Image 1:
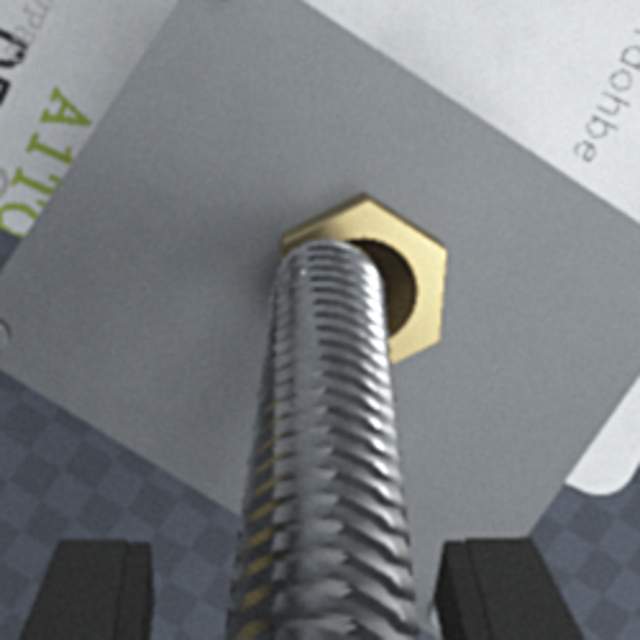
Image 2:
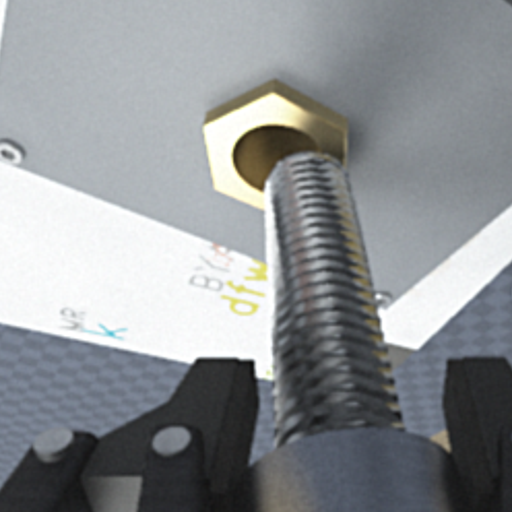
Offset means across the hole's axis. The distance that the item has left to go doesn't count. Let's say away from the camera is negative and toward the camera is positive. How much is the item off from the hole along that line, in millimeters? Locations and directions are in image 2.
-2.3 mm
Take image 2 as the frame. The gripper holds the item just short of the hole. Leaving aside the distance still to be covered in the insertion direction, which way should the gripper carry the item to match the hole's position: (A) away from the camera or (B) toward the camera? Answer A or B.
B
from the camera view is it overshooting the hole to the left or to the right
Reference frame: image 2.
to the right
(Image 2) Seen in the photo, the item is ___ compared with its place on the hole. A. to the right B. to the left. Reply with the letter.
A
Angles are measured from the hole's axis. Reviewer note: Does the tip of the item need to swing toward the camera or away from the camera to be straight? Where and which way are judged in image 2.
The tip needs to swing 10° toward the camera.
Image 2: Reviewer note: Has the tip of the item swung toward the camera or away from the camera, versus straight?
The tip has swung 10° away from the camera.
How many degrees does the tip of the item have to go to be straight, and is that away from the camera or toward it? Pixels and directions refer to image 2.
10°, toward the camera
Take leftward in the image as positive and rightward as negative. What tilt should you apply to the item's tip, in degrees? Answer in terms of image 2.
-6°
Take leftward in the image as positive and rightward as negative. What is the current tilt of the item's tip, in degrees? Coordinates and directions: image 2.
6°
